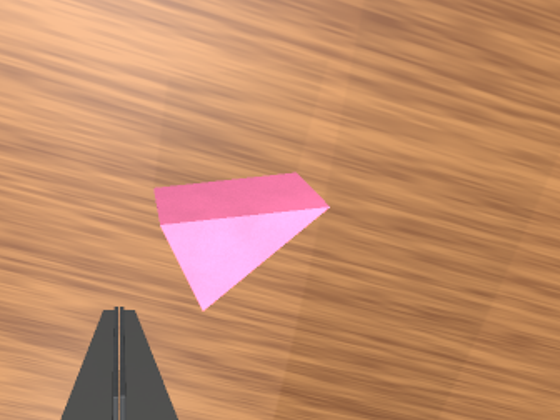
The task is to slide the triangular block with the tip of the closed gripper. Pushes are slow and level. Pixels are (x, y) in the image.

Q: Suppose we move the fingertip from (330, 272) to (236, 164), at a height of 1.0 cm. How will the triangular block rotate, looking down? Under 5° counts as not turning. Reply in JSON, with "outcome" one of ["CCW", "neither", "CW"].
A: {"outcome": "CCW"}
